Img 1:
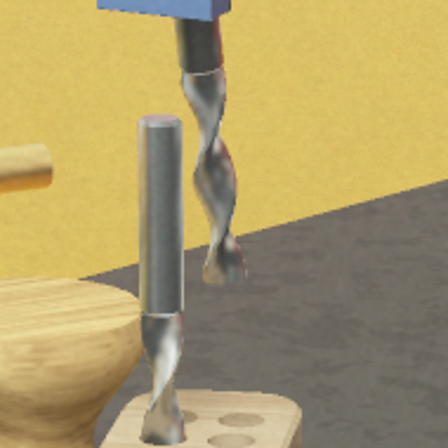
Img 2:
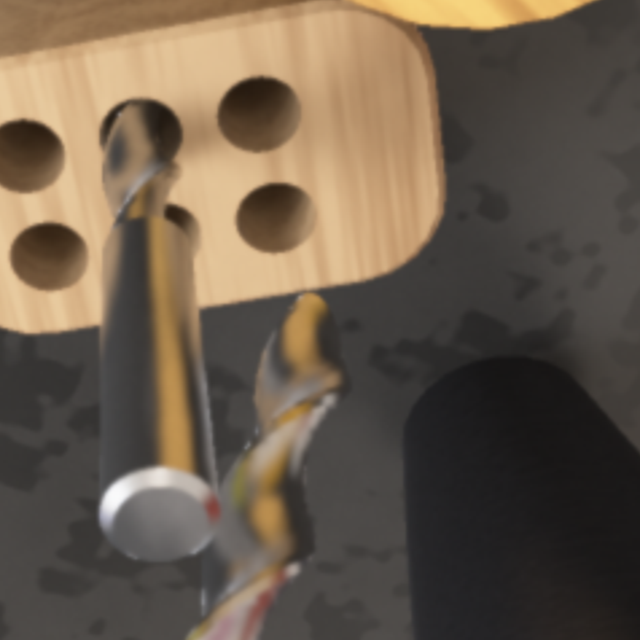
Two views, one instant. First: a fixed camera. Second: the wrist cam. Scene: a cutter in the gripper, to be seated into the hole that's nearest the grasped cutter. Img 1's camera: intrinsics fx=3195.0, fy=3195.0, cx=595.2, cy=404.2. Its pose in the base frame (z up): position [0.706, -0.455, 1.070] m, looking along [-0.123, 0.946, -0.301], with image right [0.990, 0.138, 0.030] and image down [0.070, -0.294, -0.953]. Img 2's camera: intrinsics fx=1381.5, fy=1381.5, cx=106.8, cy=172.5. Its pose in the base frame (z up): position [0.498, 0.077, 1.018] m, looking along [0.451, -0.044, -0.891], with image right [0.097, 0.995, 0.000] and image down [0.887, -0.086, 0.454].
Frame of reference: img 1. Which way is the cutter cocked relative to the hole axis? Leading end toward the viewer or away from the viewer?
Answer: away
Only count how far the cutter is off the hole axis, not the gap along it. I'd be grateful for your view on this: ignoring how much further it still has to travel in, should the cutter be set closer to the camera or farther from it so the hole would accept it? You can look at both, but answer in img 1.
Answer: closer
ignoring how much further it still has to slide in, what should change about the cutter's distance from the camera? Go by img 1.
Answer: make it closer
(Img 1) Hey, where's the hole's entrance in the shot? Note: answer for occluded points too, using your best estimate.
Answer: [241, 420]
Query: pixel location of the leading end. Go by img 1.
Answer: [225, 278]
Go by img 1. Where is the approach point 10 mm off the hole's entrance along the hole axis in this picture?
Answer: [241, 367]
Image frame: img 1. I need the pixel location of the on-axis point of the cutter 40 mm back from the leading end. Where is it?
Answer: [203, 81]
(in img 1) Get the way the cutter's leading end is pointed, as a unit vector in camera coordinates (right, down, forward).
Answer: [0.03, 0.83, 0.55]
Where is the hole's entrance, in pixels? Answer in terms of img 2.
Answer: [276, 218]
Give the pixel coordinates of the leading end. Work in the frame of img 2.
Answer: [318, 330]
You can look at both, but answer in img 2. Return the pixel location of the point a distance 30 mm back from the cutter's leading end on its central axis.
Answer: [253, 563]
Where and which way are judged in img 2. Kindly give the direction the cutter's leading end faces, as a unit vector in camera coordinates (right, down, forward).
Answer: [0.28, -0.44, 0.85]
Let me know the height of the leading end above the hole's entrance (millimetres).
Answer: 26.3 mm
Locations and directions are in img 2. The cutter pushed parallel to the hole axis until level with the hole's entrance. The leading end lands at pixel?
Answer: [284, 191]
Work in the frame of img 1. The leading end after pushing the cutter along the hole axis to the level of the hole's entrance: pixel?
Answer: [225, 417]
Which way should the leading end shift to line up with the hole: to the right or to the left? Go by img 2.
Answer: left
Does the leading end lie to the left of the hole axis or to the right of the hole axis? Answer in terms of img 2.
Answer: right
